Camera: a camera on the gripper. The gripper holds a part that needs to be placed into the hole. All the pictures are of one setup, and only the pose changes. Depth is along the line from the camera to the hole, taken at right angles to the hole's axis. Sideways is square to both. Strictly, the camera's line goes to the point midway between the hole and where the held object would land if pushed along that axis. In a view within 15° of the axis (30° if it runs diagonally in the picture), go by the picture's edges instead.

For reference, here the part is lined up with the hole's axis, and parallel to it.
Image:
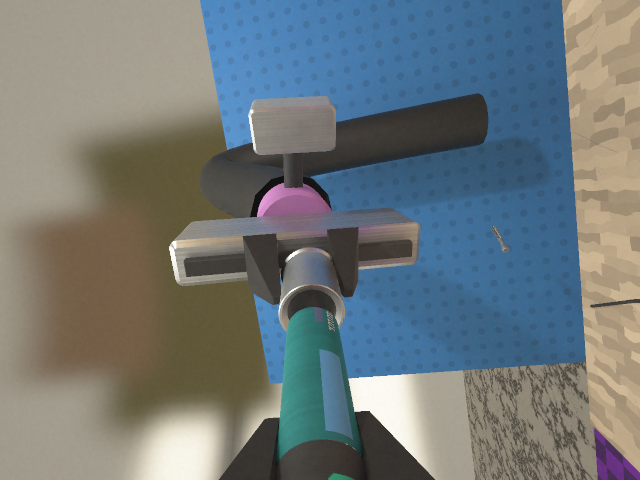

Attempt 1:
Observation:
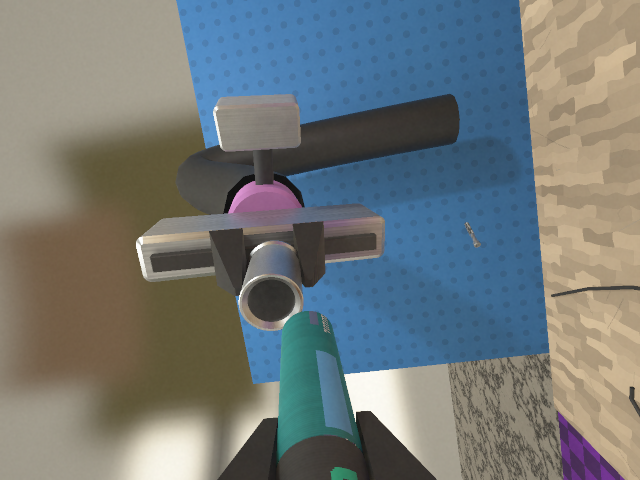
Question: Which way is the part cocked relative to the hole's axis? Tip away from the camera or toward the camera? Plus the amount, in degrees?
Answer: away, 2 deg
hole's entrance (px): (271, 303)
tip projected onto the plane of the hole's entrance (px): (305, 309)

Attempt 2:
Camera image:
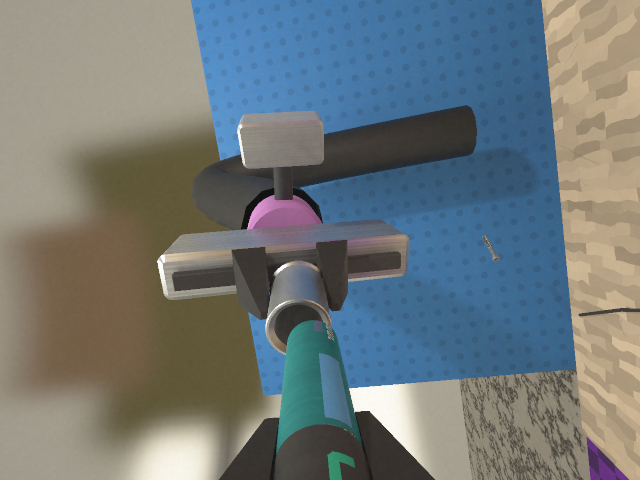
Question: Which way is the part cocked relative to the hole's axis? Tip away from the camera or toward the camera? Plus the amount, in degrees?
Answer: away, 7 deg
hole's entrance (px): (298, 329)
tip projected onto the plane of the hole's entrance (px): (311, 330)

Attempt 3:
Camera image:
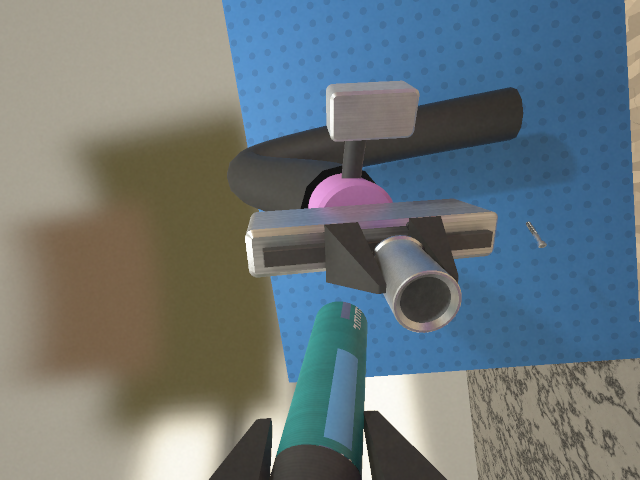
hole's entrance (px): (427, 303)
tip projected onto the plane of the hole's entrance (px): (339, 316)

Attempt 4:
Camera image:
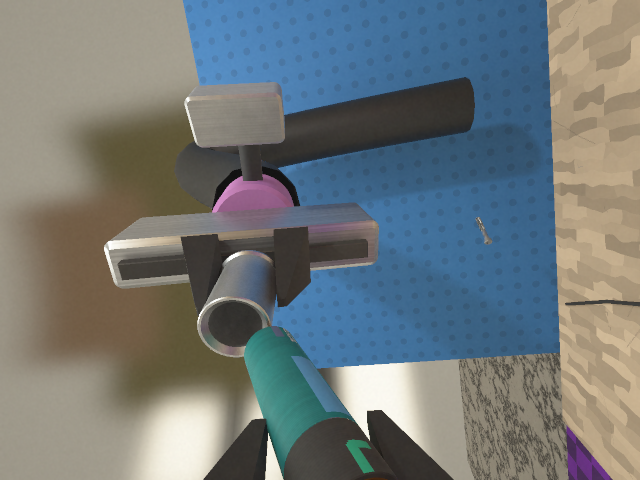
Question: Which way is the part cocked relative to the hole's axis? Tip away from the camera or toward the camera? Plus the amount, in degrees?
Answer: away, 17 deg
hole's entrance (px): (234, 328)
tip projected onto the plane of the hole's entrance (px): (271, 344)
